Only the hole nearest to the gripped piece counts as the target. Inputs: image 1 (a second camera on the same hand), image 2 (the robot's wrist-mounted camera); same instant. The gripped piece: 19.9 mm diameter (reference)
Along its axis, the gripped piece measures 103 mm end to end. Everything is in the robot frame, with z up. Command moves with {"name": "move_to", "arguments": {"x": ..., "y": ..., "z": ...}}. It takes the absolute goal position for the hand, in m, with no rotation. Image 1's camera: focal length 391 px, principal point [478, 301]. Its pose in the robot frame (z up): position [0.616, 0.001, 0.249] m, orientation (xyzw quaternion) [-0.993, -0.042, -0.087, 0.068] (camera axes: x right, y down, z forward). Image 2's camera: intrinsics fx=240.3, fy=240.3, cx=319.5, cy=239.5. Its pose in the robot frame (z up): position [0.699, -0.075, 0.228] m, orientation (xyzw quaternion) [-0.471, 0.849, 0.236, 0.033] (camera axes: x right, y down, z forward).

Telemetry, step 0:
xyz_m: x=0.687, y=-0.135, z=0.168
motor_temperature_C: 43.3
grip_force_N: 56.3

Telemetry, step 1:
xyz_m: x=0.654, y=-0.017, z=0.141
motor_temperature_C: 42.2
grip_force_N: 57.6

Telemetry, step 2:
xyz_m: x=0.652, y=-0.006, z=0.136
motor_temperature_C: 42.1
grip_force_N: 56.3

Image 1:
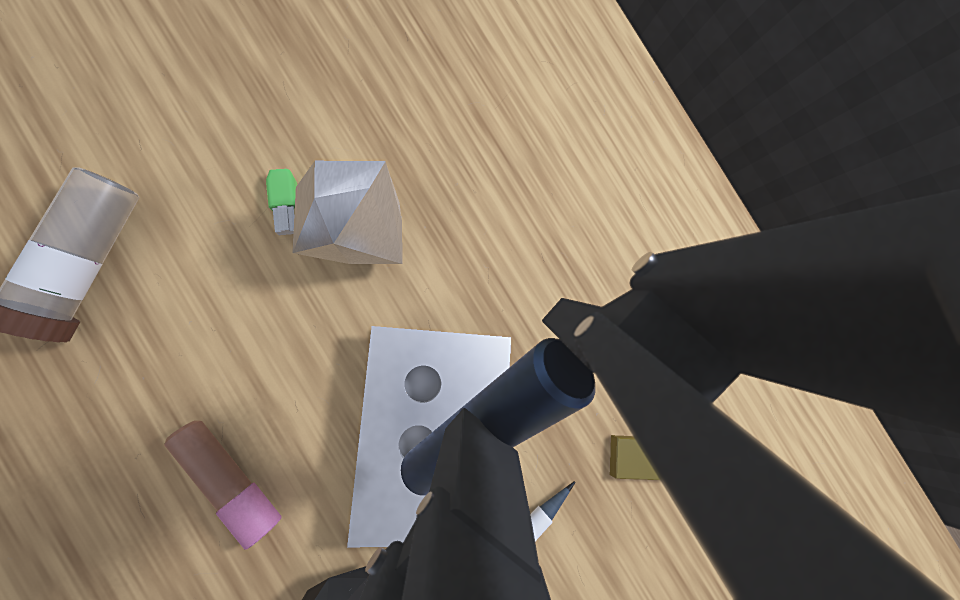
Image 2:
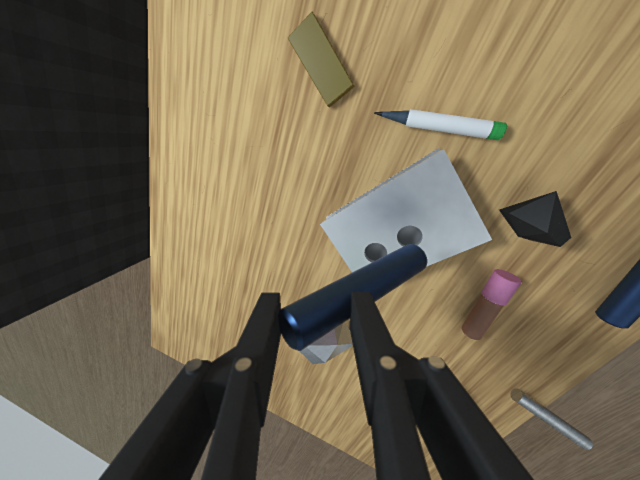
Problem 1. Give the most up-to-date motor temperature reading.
42.1 C

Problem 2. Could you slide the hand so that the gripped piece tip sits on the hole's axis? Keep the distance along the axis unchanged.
{"name": "move_to", "arguments": {"x": 0.651, "y": -0.004, "z": 0.136}}

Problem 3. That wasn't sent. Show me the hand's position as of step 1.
x=0.654, y=-0.017, z=0.141
